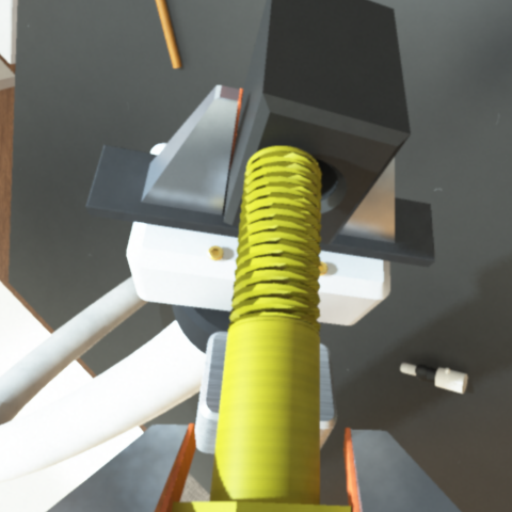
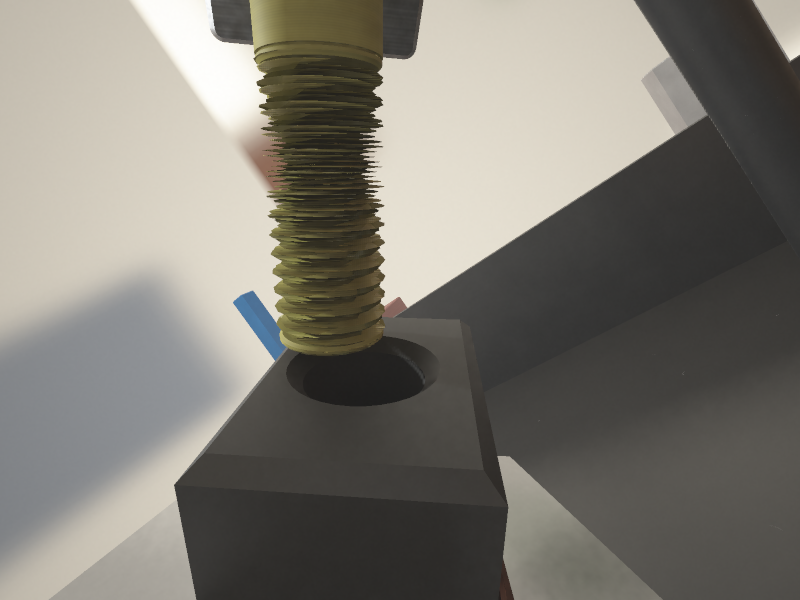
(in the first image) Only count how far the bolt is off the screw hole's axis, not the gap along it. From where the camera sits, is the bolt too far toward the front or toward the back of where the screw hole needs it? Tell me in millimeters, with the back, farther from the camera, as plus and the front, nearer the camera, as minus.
-7.5 mm
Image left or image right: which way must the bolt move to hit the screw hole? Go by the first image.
Image right
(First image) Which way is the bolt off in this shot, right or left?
It's off to the left.
